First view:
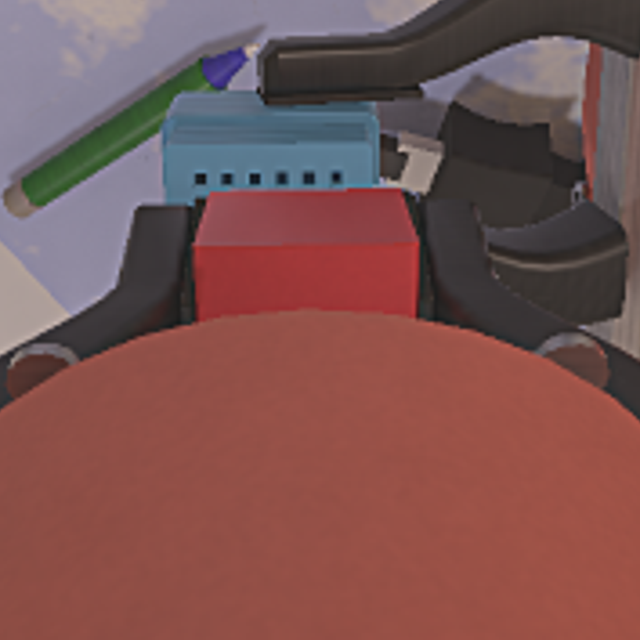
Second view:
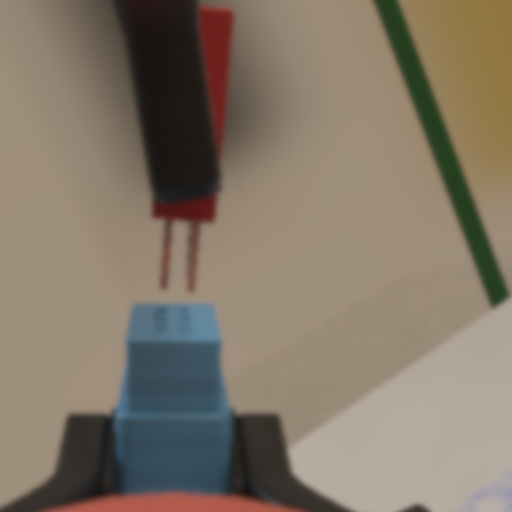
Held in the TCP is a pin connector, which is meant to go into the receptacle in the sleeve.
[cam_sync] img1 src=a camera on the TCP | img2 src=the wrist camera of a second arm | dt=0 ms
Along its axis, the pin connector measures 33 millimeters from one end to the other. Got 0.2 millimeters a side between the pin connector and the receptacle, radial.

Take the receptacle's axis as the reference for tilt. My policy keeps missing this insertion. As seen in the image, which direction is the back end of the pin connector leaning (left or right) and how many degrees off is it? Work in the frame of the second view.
Right, 4.5 degrees
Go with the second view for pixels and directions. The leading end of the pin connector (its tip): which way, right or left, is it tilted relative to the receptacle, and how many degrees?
Left, 4.5°
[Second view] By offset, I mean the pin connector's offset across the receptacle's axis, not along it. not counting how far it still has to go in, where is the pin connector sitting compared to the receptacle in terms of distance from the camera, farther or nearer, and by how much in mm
nearer, 5 mm
